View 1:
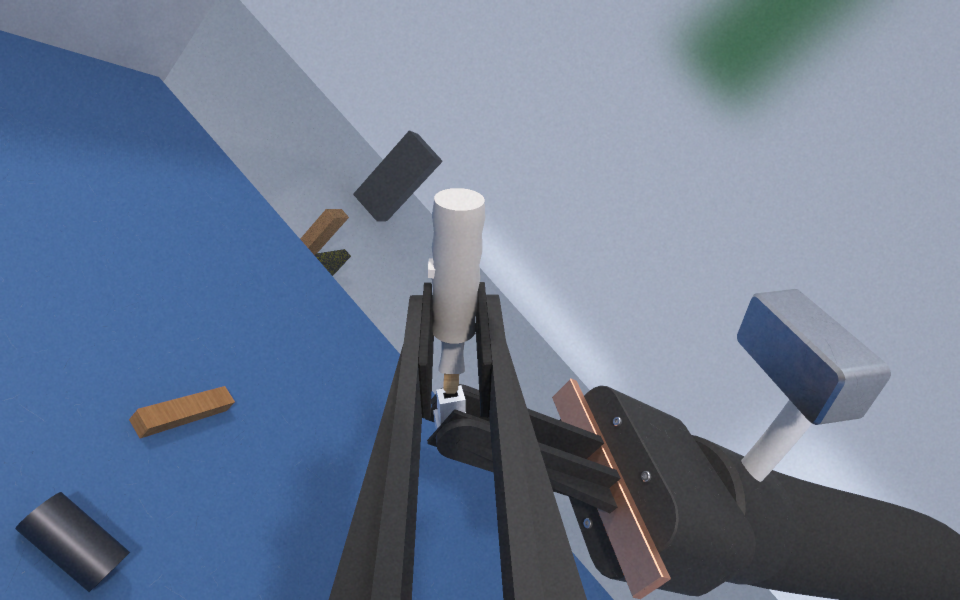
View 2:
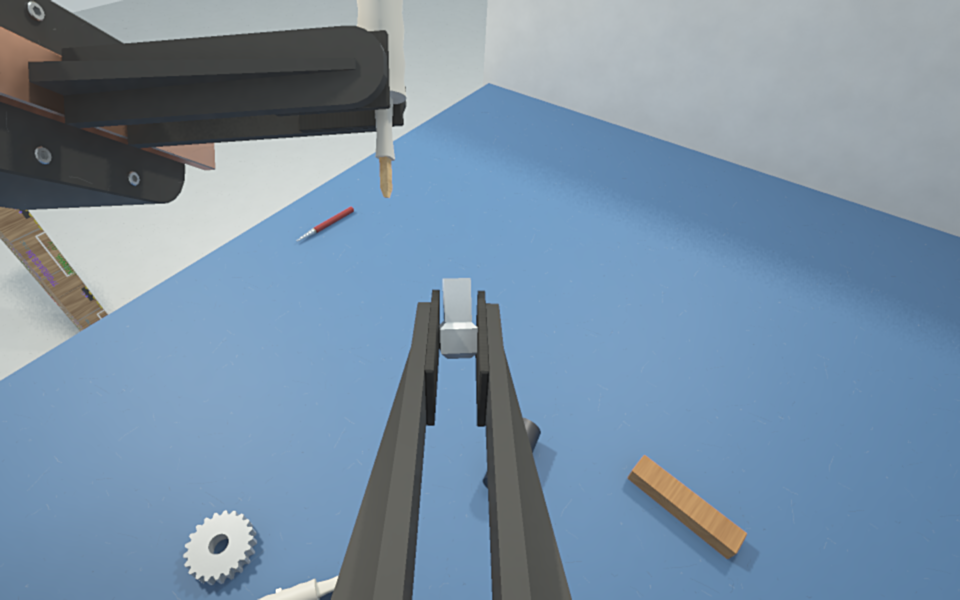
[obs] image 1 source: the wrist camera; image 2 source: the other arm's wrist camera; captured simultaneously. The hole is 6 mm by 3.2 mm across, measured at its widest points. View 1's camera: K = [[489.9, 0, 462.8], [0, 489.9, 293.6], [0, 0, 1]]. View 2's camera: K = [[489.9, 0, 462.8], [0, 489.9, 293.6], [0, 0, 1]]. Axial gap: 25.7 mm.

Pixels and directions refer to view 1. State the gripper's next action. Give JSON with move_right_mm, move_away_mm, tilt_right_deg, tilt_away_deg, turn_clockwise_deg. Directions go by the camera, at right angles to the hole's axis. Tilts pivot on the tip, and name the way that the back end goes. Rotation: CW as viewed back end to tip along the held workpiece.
{"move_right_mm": 0.0, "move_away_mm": 20.9, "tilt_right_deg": -2, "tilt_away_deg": -1, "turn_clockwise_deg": -12}

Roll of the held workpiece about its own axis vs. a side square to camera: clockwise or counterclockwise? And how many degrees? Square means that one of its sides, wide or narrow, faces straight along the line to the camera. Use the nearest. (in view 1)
counterclockwise, 2.0°
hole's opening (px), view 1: (450, 394)
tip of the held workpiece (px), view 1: (450, 392)
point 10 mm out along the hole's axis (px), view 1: (450, 378)
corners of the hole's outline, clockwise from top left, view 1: (443, 393), (456, 390), (458, 396), (444, 398)
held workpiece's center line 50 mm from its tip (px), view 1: (455, 277)
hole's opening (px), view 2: (456, 278)
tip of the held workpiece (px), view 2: (386, 197)
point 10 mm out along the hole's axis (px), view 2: (455, 245)
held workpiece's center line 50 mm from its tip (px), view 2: (380, 30)
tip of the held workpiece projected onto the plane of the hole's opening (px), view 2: (389, 280)
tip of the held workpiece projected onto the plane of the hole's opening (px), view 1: (451, 436)
